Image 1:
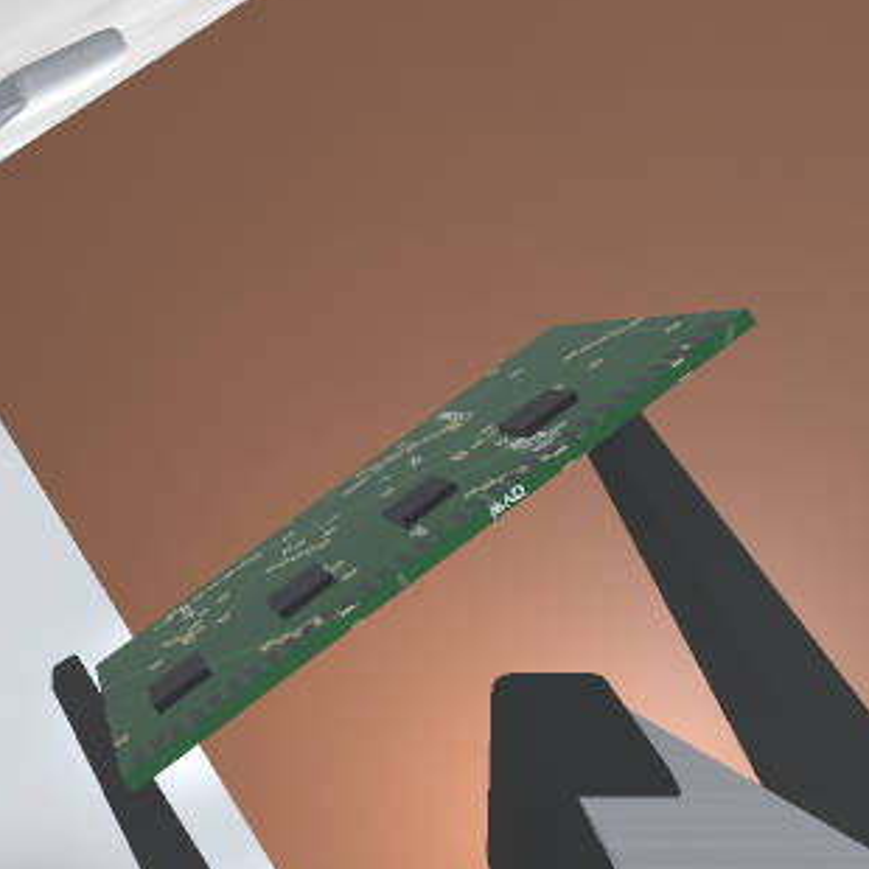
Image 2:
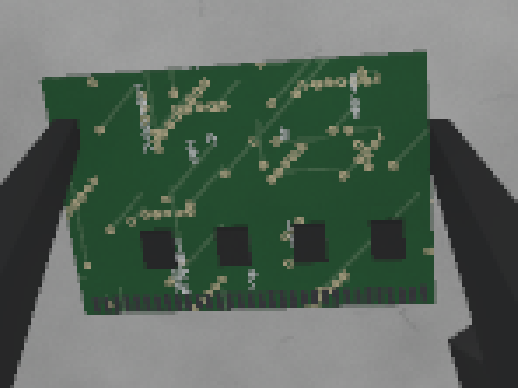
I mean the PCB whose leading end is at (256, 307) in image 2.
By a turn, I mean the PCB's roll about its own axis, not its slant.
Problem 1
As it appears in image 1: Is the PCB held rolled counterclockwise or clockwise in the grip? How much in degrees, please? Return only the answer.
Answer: 6° counterclockwise
